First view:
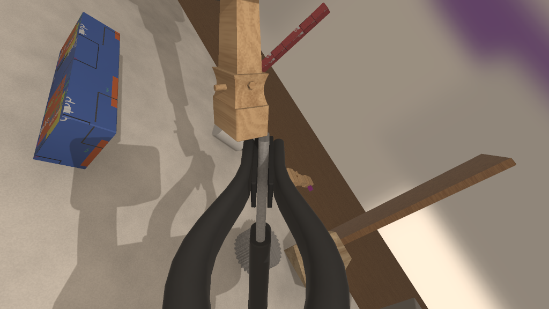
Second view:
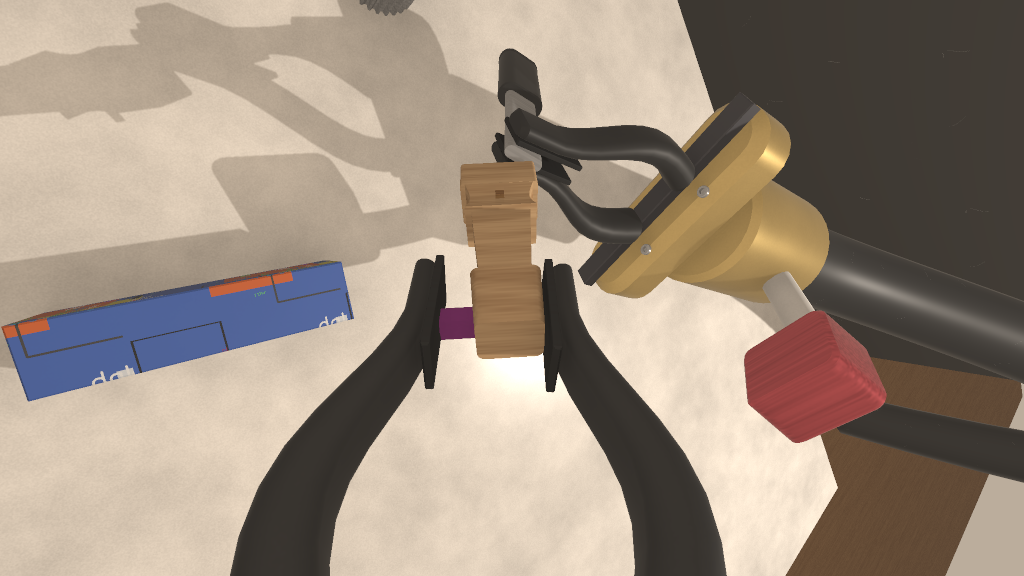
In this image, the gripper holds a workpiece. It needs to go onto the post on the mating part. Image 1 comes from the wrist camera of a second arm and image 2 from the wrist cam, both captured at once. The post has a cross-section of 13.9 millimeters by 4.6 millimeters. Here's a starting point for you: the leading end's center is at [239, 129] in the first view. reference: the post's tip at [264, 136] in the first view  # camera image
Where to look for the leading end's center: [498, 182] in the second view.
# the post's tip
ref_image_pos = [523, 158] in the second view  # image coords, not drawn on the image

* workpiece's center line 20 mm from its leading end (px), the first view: [239, 84]
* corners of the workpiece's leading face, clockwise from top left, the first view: [213, 123], [242, 119], [268, 135], [236, 142]
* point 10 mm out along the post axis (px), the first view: [264, 114]
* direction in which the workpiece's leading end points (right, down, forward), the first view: [-0.05, 0.89, 0.44]
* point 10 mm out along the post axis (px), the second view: [524, 172]
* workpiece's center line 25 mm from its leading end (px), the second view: [501, 224]
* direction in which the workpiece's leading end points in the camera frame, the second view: [-0.06, -0.68, 0.73]
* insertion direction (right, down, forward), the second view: [-0.01, -0.66, 0.75]
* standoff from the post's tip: 1.7 mm
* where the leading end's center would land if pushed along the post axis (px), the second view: [498, 179]
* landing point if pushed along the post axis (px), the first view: [239, 133]

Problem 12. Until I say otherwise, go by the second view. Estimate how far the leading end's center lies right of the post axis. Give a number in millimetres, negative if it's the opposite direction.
-8.6

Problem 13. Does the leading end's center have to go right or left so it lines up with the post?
right

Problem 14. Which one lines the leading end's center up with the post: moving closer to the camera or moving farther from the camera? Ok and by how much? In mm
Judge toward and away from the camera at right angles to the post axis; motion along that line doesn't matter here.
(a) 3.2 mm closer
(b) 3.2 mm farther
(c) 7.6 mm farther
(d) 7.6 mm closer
d

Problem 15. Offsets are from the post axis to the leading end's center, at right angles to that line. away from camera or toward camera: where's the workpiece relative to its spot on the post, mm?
away from camera, 7.6 mm

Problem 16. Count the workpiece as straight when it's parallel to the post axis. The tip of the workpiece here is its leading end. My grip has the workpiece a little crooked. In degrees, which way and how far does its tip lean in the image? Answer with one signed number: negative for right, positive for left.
3°

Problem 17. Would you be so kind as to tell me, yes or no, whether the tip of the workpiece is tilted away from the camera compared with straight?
No

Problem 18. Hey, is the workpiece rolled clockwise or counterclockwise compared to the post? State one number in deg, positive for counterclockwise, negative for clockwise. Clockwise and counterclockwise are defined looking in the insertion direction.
+33

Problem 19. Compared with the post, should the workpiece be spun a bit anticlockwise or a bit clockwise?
clockwise

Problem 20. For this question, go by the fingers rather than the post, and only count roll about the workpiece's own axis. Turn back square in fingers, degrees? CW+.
+4°

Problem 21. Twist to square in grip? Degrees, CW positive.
+4°

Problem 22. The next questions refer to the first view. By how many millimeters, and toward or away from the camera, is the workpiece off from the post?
3.8 mm away from the camera.

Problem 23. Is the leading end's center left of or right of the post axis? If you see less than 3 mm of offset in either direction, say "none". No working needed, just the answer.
left
